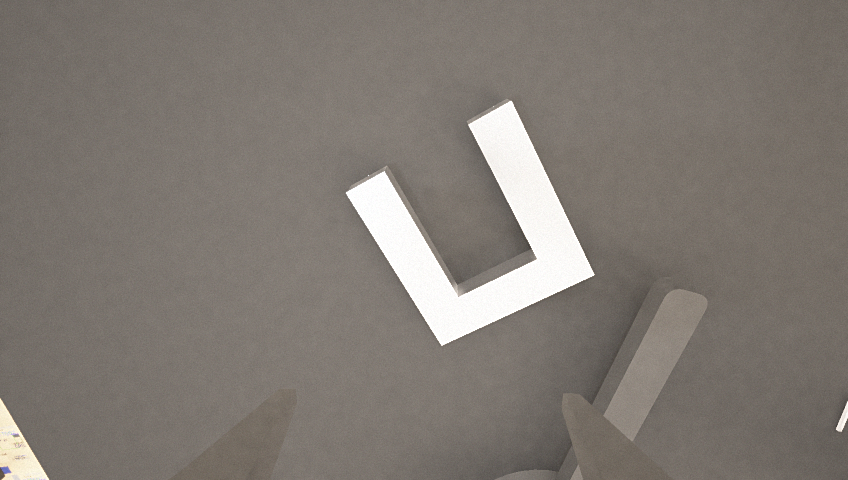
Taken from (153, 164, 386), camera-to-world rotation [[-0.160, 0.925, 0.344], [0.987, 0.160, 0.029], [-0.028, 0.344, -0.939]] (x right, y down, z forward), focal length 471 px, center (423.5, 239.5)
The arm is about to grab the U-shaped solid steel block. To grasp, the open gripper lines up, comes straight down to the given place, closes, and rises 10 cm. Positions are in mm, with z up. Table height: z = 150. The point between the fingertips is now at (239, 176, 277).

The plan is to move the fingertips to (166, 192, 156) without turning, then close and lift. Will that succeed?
No
